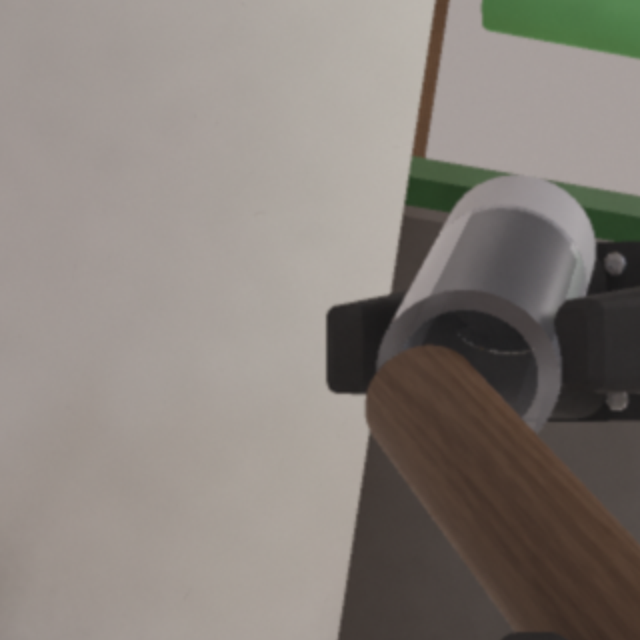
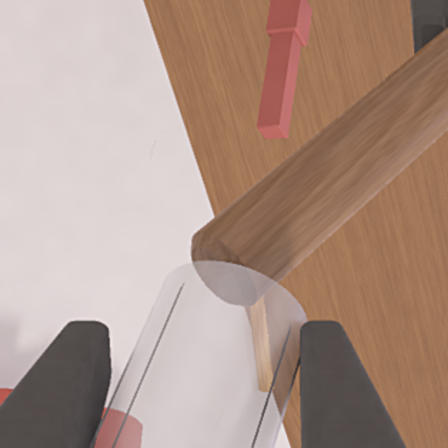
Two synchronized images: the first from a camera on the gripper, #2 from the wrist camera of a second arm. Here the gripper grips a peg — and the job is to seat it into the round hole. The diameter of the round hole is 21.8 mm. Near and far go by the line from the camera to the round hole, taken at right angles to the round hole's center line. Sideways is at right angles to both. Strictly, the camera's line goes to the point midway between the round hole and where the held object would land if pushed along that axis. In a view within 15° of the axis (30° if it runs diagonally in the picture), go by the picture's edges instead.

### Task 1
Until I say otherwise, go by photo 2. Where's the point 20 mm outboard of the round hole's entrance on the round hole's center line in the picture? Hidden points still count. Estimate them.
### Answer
[263, 233]

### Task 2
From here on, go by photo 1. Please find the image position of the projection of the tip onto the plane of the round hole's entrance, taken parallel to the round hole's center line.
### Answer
[428, 374]

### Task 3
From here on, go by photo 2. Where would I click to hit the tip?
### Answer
[215, 275]

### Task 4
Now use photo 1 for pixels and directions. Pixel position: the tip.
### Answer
[418, 396]

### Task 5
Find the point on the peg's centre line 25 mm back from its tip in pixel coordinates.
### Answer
[471, 459]

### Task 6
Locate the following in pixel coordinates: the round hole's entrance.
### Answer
[468, 375]

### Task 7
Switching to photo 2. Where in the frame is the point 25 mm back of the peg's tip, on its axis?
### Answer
[303, 201]

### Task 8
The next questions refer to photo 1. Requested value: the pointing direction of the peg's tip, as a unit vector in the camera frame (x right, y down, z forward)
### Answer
[-0.46, -0.25, 0.85]

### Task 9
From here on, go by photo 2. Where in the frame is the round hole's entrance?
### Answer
[233, 313]

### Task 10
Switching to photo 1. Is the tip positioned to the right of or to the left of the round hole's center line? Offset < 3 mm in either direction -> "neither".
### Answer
Left

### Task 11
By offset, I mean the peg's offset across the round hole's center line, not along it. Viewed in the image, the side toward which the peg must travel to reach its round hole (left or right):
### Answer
Right

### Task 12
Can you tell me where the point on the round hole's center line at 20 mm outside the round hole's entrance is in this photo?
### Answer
[445, 431]

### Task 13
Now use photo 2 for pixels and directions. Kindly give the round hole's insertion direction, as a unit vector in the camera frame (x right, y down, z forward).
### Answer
[-0.26, 0.63, -0.73]

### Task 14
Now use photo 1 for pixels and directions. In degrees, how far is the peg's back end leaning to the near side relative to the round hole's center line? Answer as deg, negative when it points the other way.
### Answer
13

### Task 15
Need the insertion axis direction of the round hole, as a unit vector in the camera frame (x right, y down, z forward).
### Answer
[0.00, -0.30, 0.95]

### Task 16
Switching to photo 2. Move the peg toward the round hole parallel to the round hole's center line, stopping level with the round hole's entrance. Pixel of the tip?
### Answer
[202, 309]

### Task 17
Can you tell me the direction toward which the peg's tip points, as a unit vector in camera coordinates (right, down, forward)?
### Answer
[-0.67, 0.51, -0.53]

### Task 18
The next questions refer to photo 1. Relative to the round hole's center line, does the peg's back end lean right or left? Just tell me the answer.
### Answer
Right

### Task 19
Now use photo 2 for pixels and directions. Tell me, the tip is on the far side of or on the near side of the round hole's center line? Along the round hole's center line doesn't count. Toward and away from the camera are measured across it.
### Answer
Far side
